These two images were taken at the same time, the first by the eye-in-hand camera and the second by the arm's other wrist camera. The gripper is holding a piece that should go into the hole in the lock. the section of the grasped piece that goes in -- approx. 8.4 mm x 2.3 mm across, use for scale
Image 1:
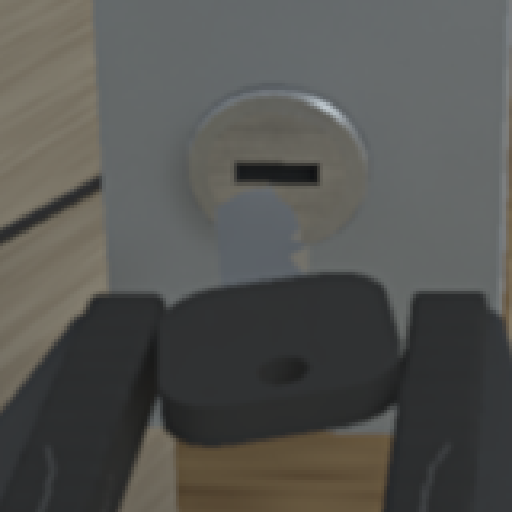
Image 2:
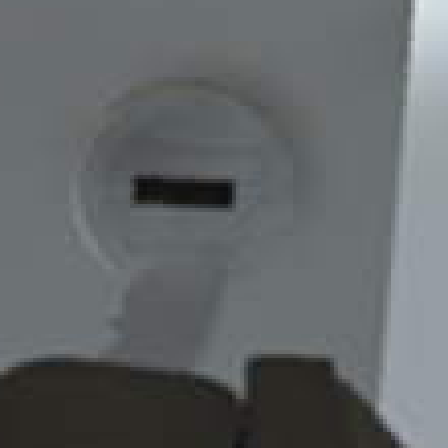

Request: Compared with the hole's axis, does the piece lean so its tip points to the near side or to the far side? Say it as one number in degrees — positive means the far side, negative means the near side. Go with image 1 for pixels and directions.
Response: 12.9

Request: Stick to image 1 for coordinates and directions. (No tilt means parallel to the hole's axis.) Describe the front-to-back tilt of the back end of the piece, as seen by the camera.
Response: Leaning toward the camera

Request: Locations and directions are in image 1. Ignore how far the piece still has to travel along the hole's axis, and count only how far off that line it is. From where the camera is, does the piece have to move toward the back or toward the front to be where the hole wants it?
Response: back

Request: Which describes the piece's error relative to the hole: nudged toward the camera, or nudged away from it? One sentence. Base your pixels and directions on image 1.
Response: It's nudged toward the camera.

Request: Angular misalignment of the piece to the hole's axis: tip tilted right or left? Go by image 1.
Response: left

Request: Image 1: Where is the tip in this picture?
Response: [259, 199]

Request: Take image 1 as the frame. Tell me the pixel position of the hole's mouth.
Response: [277, 173]

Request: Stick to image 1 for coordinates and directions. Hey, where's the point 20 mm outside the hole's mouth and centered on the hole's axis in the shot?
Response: [240, 297]

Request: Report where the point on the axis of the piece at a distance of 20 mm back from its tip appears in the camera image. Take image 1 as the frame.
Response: [272, 299]

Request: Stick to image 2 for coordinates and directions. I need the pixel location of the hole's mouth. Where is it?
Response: [184, 192]

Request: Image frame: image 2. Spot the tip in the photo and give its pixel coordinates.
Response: [187, 261]

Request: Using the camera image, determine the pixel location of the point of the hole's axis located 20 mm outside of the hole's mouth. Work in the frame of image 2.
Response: [193, 269]

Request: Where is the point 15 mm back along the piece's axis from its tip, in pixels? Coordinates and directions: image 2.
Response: [146, 352]

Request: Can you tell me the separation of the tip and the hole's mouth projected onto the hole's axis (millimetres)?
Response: 9.3

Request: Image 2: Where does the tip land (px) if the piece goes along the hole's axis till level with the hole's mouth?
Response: [183, 226]

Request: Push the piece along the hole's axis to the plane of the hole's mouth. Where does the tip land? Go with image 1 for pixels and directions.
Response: [275, 147]

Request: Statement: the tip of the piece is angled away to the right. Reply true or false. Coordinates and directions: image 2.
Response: true

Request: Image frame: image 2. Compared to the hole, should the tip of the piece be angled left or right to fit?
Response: Left.
